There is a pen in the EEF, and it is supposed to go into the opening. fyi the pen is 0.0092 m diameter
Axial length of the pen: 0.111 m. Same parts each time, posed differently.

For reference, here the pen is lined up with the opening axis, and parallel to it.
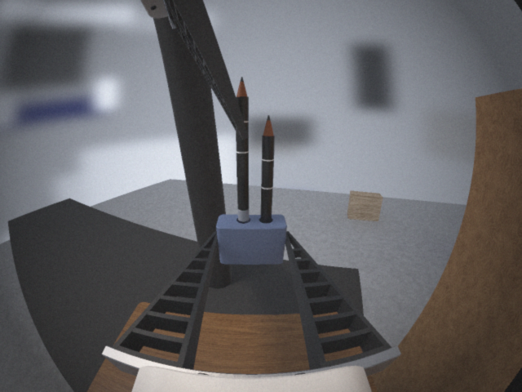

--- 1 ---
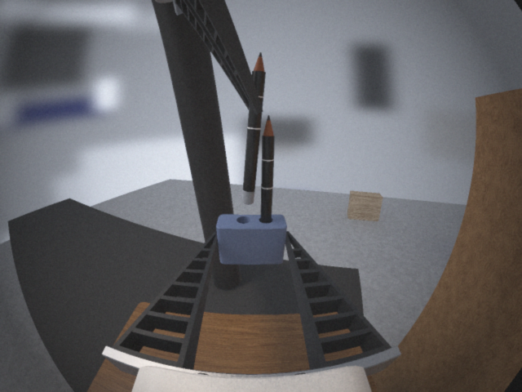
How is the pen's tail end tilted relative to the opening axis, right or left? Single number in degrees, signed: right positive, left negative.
4.7
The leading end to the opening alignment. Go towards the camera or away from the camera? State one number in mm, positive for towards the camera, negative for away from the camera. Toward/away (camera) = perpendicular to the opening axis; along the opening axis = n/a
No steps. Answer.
-3.6
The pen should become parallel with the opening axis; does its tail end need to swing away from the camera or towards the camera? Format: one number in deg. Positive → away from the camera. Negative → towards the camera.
0.6
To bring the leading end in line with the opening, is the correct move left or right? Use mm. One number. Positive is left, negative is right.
3.6
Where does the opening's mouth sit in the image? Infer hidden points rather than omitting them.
(243, 219)

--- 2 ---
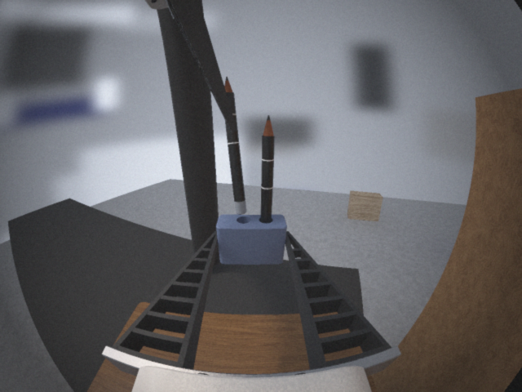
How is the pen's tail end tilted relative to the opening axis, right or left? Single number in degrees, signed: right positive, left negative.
-5.2
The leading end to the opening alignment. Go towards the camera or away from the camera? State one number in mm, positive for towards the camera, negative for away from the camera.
1.6
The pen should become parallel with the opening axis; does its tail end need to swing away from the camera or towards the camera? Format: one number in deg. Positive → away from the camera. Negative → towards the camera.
-9.1
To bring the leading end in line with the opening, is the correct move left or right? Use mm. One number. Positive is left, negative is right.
-1.7
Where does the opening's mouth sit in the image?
(243, 219)

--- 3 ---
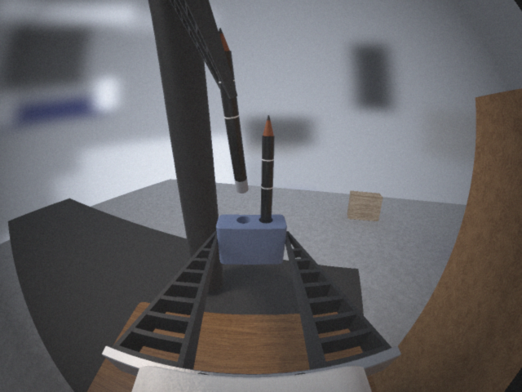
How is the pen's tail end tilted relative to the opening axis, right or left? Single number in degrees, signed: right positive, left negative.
-6.0
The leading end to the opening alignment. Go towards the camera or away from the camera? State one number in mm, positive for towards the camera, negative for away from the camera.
-5.3
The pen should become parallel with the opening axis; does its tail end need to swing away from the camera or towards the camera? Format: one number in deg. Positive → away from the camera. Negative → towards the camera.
14.3
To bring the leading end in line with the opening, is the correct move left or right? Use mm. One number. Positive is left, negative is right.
-0.3
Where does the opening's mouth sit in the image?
(243, 219)

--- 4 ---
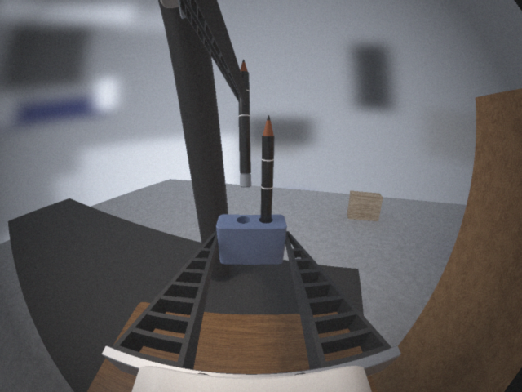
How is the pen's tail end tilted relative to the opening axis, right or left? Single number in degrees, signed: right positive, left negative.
-0.5
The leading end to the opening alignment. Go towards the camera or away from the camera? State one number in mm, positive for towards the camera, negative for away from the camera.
5.2
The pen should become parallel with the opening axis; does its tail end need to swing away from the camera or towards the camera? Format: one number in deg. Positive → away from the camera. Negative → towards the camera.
-16.6
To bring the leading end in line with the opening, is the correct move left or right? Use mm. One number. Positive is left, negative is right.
2.2
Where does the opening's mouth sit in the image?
(243, 219)

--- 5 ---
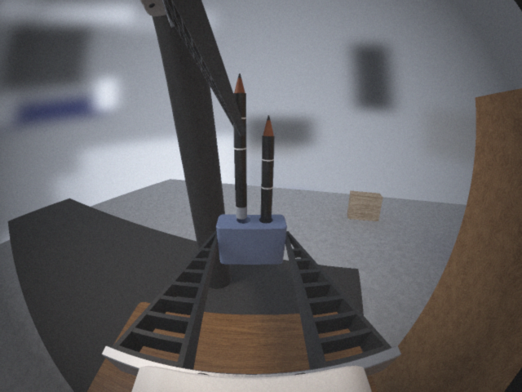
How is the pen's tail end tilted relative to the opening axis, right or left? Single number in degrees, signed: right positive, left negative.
0.0
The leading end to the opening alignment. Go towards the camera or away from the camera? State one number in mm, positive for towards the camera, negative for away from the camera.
-0.3
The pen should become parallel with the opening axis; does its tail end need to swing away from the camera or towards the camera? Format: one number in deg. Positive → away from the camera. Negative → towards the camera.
0.0
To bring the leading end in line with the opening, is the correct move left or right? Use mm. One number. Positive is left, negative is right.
-1.5
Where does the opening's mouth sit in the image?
(243, 219)

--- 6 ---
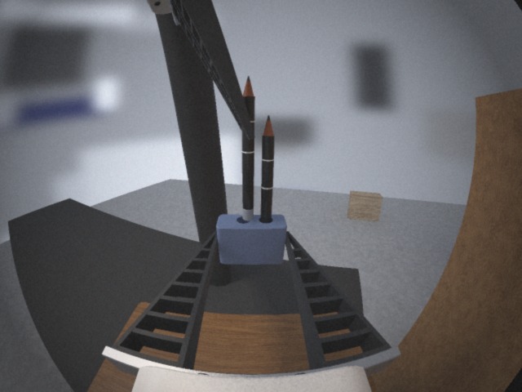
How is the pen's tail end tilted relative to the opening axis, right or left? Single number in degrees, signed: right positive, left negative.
0.3
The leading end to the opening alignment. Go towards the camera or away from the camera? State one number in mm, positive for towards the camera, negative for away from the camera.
1.0
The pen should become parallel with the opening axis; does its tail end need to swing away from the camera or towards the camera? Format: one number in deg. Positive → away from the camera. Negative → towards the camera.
1.6
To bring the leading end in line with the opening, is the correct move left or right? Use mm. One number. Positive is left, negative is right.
3.8
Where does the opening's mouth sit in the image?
(243, 219)

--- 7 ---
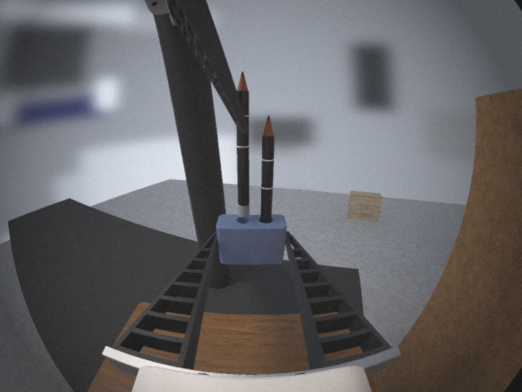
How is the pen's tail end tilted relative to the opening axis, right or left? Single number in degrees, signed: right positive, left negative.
0.1
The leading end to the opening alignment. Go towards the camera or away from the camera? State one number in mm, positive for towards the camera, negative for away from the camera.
0.1
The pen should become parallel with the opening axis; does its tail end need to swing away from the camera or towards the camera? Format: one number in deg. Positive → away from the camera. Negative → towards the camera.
0.0
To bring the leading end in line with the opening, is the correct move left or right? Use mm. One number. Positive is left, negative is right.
0.4
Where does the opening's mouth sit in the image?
(243, 219)
